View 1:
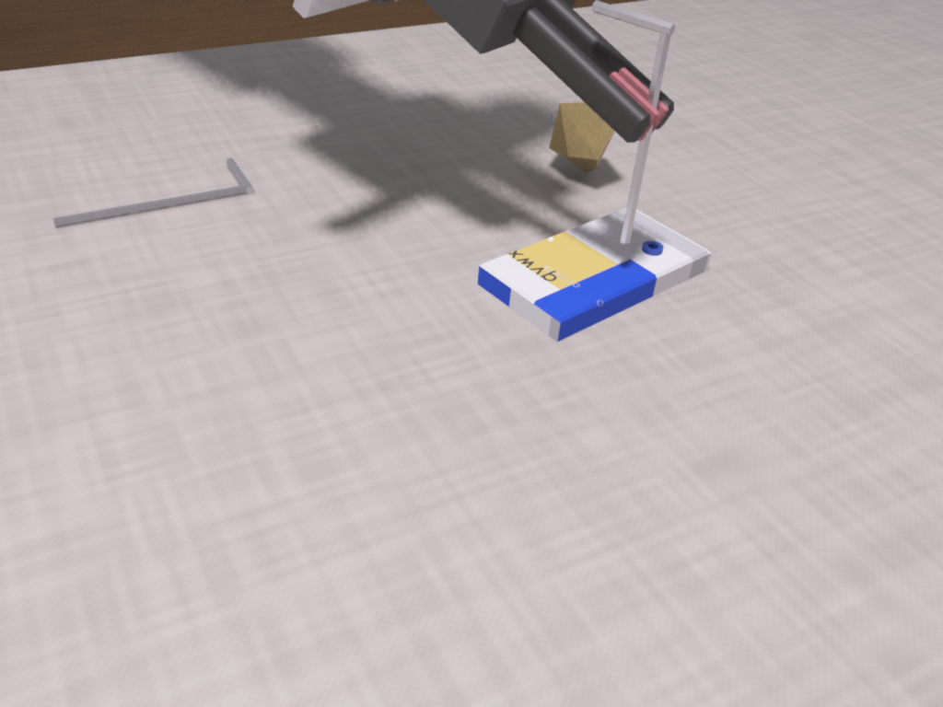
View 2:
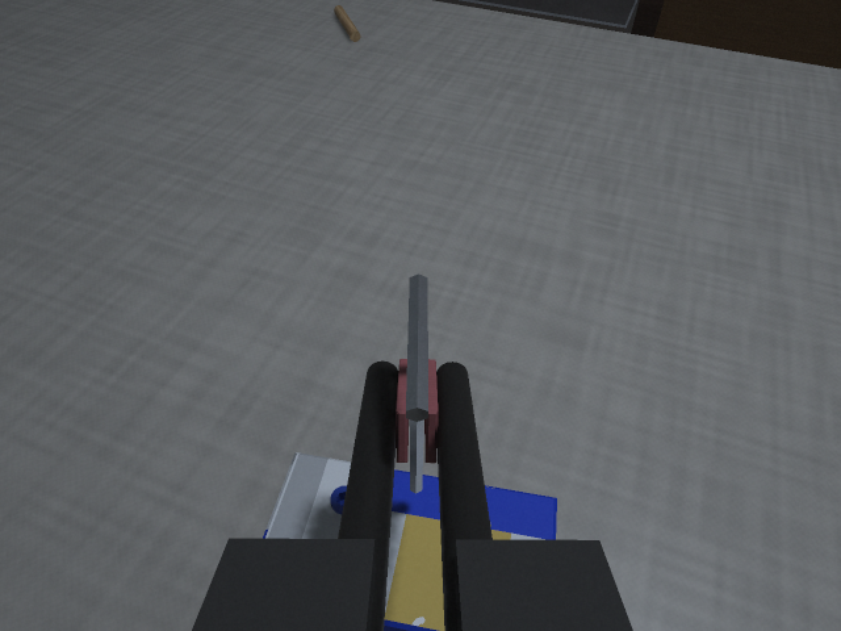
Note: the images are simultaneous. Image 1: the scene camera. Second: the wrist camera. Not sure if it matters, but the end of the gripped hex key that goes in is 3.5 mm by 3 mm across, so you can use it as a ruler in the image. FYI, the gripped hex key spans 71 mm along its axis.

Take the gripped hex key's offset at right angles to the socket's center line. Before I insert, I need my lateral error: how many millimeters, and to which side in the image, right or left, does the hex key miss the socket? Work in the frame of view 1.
9.4 mm, left

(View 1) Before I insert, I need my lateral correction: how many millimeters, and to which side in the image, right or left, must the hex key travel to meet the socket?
9.4 mm, right

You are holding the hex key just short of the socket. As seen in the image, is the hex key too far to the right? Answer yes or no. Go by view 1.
No

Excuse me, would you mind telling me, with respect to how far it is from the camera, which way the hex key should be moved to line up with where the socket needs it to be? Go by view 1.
Farther from the camera

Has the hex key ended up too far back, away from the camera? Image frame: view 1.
No

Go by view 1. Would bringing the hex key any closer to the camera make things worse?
Yes

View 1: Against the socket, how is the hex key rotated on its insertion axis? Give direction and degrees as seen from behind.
Anticlockwise 10°

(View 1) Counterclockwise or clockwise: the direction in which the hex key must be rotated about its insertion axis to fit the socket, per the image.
clockwise
